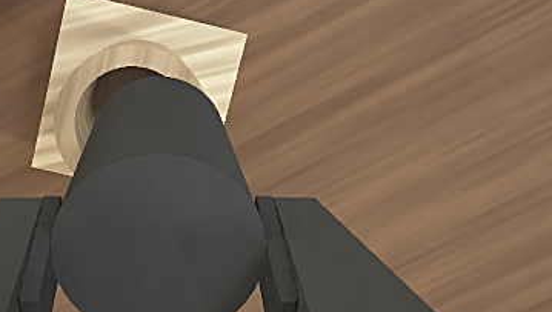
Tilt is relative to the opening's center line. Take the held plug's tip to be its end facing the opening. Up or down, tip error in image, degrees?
Up 11°

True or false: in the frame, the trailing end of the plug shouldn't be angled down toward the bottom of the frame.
True

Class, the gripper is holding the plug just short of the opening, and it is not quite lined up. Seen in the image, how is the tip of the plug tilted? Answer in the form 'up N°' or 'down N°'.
up 11°

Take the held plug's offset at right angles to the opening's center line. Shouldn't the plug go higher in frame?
No

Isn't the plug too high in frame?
Yes

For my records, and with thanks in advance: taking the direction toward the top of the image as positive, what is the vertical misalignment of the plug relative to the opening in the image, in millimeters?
+1.6 mm

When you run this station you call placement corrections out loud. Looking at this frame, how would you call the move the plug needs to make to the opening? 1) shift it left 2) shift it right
1
